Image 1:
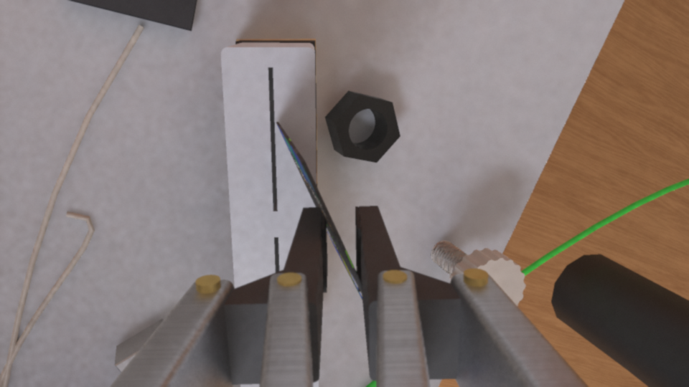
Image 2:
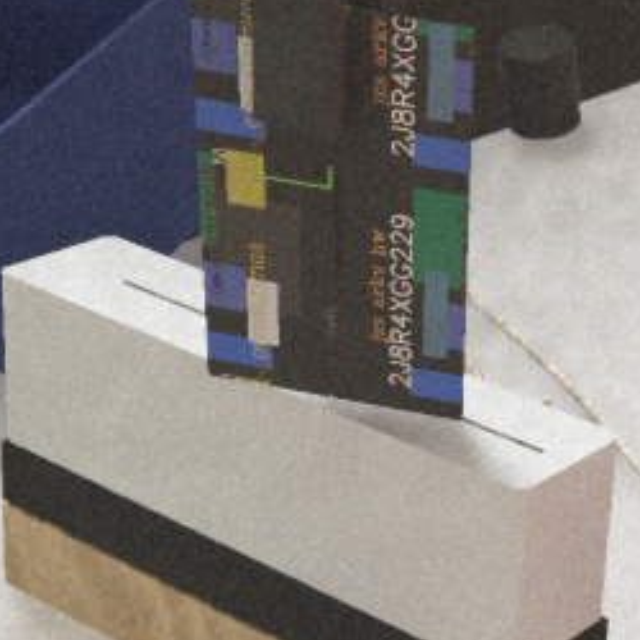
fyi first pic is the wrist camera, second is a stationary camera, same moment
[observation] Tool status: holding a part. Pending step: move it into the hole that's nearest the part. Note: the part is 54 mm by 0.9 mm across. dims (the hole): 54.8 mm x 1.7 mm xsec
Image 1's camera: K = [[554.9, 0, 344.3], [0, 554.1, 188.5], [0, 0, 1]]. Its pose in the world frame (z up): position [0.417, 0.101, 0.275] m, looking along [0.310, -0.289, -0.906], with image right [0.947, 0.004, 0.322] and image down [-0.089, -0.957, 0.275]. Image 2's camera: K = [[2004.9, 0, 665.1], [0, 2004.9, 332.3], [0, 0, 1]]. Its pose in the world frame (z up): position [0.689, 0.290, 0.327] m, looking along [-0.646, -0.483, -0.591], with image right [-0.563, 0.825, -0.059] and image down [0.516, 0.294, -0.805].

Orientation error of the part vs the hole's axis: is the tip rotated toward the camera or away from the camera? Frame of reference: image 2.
Away
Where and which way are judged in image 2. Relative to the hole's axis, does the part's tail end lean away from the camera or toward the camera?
Toward
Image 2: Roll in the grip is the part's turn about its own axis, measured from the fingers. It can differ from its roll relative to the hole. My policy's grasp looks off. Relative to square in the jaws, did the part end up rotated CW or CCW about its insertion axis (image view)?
CCW
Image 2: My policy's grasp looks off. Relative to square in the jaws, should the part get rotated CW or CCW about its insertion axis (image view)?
CW
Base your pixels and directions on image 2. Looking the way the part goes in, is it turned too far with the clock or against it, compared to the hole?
Against it
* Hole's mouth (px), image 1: x=273, y=142
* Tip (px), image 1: x=307, y=186
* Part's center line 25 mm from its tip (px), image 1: x=315, y=201
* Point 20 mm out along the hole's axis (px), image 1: x=269, y=154
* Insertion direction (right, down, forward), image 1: [-0.06, -0.29, 0.96]
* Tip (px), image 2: x=334, y=397
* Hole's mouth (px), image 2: x=437, y=409
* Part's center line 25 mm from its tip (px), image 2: x=333, y=292
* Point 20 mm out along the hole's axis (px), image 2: x=442, y=319
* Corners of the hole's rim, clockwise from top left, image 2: x=337, y=370, x=343, y=368, x=543, y=449, x=538, y=452
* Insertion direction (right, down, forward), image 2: [-0.09, 0.91, 0.40]
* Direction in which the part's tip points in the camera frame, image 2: [-0.08, 0.85, 0.52]
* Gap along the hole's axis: 1.1 mm
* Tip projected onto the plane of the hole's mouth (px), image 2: x=334, y=401
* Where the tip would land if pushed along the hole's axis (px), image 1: x=307, y=185
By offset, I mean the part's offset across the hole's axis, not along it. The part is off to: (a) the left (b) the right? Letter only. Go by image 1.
b
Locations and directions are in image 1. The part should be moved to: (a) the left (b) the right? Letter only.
a
